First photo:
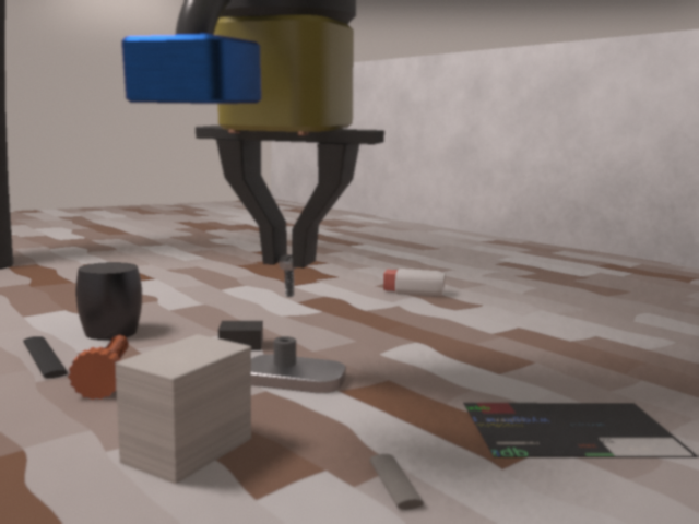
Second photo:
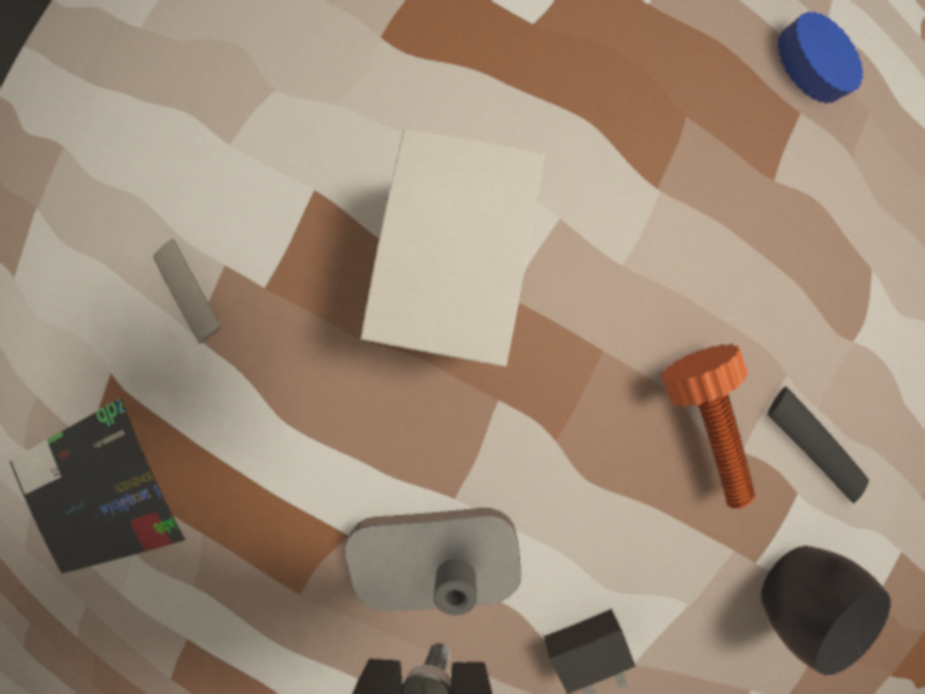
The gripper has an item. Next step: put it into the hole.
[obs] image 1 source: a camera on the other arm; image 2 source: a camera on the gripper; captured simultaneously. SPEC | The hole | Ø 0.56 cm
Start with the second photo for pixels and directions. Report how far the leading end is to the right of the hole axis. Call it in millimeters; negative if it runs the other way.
-3
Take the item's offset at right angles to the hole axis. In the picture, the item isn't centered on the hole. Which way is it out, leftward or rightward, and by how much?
Leftward, 3 mm
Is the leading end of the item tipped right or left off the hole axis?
right
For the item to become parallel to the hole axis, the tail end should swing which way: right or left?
right
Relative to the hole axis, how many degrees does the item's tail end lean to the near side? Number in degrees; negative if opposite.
16.0
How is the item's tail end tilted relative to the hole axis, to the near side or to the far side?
near side
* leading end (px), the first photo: (289, 295)
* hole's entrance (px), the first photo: (285, 339)
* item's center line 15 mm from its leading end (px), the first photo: (289, 269)
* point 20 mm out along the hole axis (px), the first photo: (285, 302)
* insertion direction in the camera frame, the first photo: [-0.03, 0.98, 0.20]
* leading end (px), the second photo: (440, 651)
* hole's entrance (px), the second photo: (455, 599)
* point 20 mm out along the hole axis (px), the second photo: (453, 644)
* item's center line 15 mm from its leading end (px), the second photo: (430, 679)
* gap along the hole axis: 24 mm
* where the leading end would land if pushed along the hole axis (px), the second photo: (444, 595)
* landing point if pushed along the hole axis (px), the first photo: (289, 340)
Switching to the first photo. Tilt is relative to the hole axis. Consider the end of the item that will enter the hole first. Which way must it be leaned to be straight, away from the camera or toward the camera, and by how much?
Toward the camera, 16.8°
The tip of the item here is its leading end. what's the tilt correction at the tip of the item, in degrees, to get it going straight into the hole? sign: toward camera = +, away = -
+16.8°
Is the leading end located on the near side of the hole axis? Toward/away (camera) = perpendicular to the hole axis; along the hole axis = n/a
yes
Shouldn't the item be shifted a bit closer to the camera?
No
